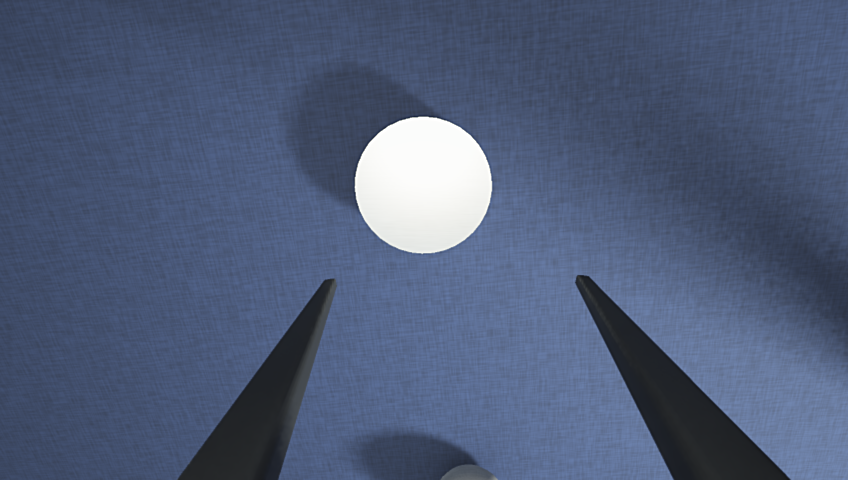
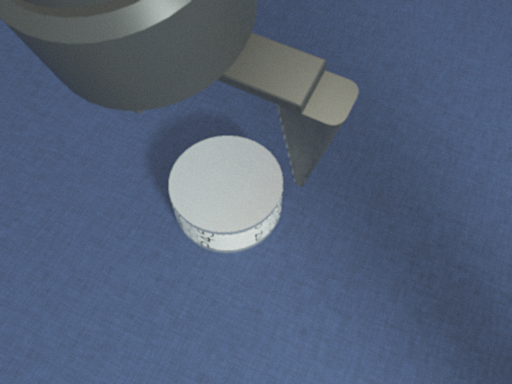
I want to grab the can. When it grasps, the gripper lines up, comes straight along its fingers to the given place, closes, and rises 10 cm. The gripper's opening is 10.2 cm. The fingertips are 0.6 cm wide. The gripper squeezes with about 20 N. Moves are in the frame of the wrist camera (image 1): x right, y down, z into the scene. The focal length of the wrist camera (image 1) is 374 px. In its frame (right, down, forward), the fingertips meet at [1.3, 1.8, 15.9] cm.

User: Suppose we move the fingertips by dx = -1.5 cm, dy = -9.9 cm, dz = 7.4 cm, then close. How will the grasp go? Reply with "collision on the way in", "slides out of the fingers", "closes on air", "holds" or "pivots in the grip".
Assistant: slides out of the fingers

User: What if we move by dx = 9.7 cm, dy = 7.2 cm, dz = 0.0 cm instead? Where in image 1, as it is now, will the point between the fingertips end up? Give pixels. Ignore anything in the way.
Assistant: [682, 450]

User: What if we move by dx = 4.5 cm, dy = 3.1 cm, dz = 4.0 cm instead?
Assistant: [534, 331]

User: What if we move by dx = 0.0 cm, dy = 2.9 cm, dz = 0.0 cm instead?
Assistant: [455, 348]

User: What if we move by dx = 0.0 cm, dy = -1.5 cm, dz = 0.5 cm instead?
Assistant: [454, 245]

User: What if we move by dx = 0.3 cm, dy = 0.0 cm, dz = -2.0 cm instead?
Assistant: [466, 286]

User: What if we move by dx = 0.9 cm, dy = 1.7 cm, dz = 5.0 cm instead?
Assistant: [464, 302]

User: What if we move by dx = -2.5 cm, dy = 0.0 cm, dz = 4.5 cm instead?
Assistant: [403, 271]
